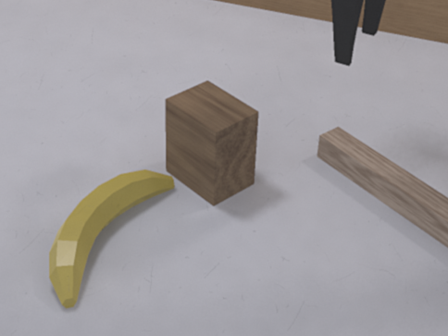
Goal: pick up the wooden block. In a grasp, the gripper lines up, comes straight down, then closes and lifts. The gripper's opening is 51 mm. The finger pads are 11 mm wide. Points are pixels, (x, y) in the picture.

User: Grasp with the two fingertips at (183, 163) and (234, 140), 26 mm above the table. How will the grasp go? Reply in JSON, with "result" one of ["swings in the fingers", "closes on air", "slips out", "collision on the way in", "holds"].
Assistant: {"result": "holds"}
